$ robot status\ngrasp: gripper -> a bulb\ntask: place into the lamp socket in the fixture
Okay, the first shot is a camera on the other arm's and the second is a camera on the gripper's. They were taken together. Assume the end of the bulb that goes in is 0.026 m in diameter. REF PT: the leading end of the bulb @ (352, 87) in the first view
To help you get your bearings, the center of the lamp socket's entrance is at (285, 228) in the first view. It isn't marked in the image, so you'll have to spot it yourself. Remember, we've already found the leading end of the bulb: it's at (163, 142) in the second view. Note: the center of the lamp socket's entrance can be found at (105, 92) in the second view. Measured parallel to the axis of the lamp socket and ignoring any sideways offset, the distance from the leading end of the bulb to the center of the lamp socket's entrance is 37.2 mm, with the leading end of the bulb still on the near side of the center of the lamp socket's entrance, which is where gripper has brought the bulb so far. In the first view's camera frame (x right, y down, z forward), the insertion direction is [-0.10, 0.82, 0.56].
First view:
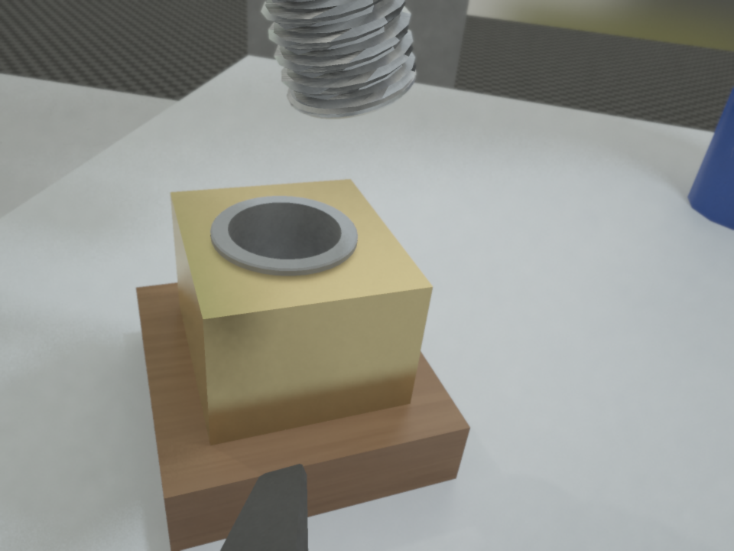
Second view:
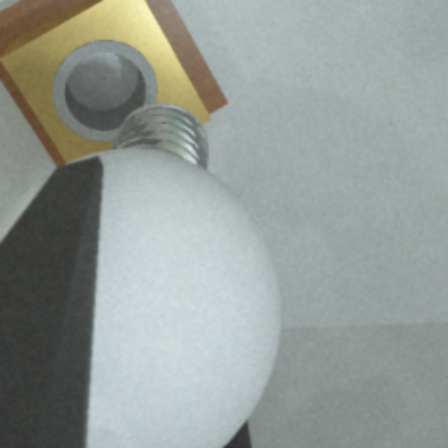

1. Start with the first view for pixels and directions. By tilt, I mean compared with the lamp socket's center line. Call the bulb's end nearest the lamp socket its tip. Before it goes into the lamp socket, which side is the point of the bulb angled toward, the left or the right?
It's angled toward the right.

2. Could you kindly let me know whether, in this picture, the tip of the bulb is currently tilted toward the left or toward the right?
The tip is tilted toward the right.

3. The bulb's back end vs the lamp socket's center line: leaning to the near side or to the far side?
Near side

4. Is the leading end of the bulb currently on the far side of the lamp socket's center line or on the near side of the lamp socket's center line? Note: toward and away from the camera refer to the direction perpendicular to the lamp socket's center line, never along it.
Near side

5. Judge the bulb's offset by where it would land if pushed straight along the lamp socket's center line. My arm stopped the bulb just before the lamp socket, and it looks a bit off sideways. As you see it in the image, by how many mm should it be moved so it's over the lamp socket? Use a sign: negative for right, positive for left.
+12.3 mm

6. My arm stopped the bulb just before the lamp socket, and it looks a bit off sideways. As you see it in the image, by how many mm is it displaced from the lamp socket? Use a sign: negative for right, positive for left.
-12.3 mm
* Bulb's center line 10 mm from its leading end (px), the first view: (342, 36)
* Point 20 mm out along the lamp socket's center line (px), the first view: (287, 148)
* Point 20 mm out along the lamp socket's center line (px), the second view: (109, 107)
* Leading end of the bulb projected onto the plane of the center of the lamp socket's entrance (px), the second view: (147, 107)
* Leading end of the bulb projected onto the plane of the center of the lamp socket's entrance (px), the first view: (338, 250)
